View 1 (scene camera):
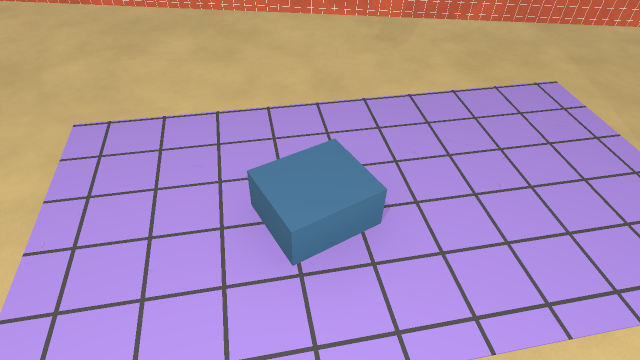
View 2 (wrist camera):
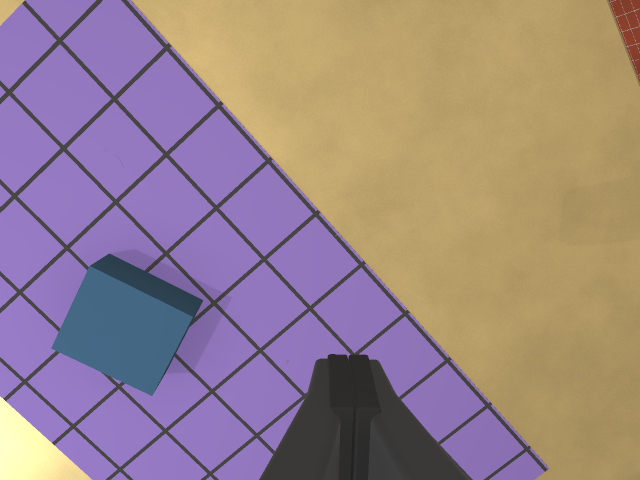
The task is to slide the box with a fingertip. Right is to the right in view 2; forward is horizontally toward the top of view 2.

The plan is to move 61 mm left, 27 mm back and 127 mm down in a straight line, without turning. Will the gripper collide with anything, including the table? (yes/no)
no
